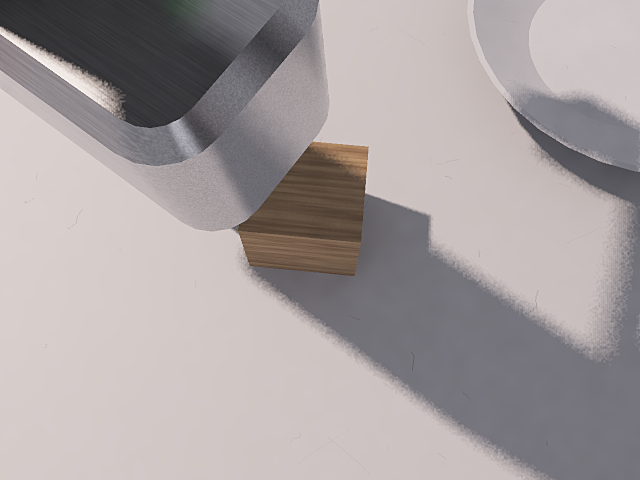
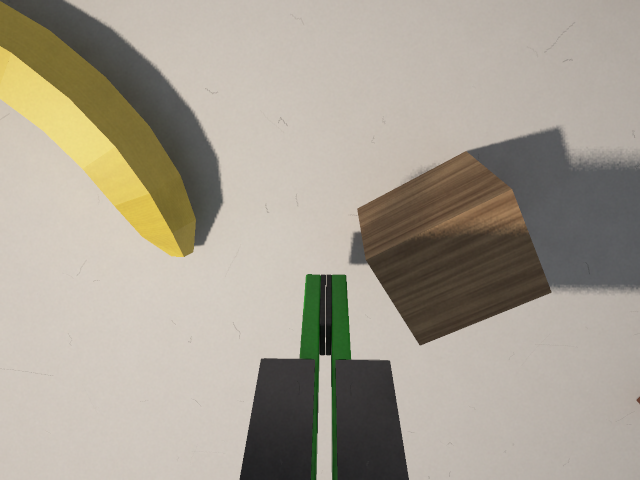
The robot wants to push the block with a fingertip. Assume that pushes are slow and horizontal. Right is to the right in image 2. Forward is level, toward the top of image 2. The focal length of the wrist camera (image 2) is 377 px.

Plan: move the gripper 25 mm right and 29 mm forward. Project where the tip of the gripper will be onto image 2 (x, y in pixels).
[397, 224]

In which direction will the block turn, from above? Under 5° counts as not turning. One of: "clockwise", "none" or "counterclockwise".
clockwise
